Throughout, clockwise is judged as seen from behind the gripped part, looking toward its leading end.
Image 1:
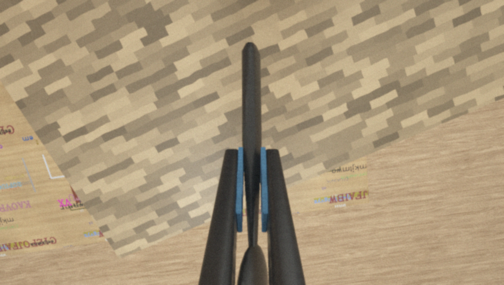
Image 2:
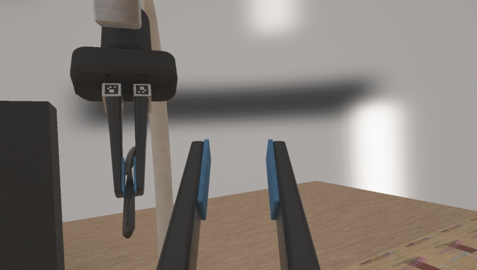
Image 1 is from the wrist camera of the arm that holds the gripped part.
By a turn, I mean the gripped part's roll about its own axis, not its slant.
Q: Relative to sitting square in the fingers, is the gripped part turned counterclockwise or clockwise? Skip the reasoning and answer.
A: Counterclockwise
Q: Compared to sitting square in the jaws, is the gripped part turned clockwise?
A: No
